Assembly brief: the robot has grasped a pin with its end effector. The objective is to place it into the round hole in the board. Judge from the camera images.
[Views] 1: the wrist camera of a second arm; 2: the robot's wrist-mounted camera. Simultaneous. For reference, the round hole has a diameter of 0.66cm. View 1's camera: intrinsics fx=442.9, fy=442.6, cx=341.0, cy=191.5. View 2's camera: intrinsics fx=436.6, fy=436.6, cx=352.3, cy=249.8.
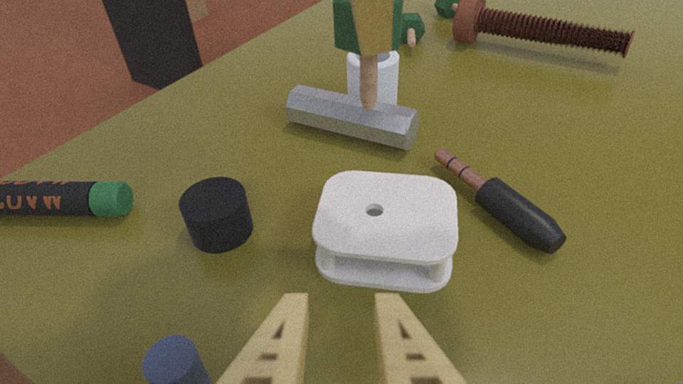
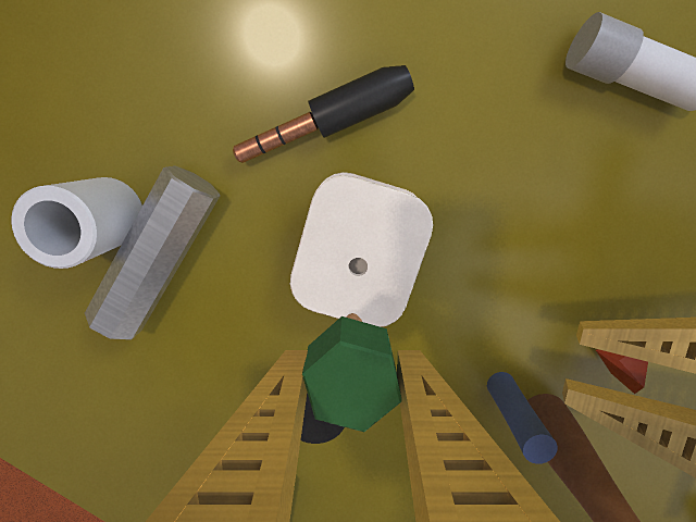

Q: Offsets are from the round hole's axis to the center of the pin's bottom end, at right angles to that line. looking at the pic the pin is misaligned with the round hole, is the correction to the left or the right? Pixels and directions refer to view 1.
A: to the right
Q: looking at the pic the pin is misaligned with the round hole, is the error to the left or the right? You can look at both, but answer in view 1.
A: to the left
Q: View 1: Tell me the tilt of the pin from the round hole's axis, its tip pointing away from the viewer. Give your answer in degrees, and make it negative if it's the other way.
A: 0
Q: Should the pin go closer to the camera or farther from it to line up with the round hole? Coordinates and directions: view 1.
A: Closer
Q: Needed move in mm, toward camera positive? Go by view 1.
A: 1.4 mm
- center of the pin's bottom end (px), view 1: [368, 106]
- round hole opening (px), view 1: [374, 209]
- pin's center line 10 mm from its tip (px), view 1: [368, 75]
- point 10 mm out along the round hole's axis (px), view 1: [374, 188]
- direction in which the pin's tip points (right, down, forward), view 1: [0.04, 0.74, 0.67]
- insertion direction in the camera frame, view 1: [0.04, 0.74, 0.67]
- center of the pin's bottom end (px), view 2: [352, 319]
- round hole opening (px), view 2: [358, 266]
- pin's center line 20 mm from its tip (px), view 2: [352, 358]
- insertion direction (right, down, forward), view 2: [0.00, -0.24, 0.97]
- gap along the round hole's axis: 40.3 mm
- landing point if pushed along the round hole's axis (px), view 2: [352, 272]
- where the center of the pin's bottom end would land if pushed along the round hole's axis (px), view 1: [367, 206]
